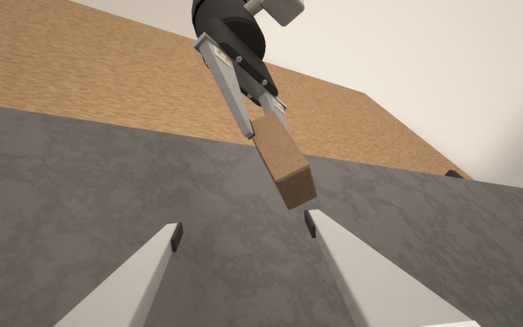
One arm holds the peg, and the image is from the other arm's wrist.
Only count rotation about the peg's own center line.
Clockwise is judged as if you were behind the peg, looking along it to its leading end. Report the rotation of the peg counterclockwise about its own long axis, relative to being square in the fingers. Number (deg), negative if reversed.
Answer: 24

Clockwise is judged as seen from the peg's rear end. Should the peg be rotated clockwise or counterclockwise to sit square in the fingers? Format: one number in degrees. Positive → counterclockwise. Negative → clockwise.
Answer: -24
